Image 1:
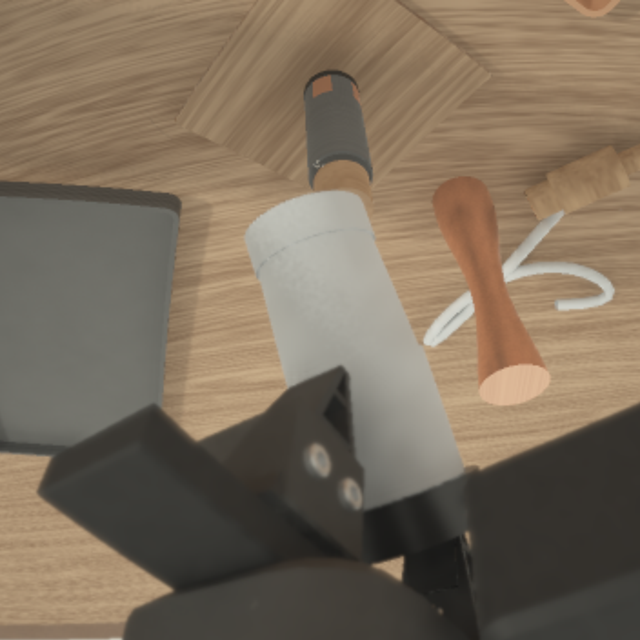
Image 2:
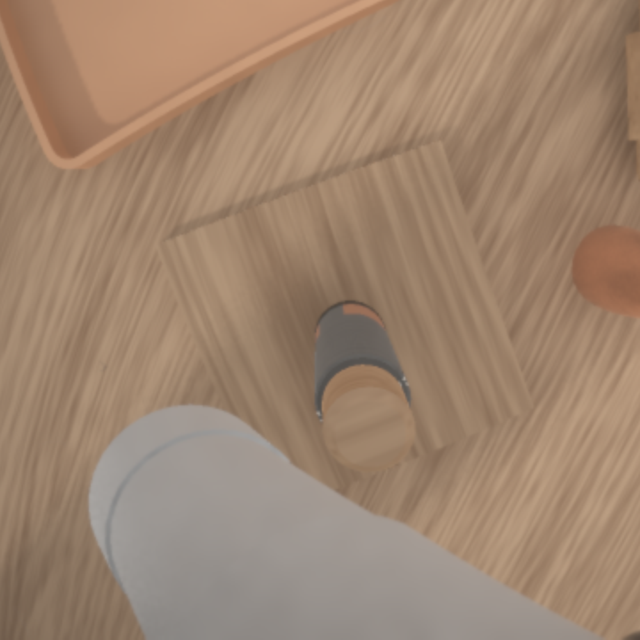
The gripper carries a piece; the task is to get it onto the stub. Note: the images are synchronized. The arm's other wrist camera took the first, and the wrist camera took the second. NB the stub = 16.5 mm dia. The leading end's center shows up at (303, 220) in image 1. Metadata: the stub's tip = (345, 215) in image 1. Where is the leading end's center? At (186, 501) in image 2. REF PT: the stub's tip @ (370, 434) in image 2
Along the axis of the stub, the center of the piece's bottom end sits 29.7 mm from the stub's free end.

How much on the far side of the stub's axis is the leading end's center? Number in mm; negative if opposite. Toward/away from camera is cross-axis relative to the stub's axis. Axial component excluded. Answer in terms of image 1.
-24.9
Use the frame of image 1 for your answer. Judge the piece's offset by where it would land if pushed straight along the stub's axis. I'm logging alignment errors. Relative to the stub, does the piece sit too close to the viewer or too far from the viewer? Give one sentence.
It sits too close to the viewer.
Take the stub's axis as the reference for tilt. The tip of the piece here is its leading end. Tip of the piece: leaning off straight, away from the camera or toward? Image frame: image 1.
Toward
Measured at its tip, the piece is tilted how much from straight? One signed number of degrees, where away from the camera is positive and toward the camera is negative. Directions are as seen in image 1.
-27°
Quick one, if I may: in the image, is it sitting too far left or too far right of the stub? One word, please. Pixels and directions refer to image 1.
left
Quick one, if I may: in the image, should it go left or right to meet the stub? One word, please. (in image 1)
right
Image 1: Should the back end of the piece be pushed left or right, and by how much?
Left, 13°
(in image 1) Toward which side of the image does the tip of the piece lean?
Left
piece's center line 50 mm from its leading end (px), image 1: (377, 438)
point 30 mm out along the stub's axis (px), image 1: (354, 292)
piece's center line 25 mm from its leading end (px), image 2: (272, 602)
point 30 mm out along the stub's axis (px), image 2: (389, 519)
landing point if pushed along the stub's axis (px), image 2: (215, 419)
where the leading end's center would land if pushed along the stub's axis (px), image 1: (300, 145)
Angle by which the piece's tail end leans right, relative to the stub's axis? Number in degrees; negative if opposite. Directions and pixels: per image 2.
29
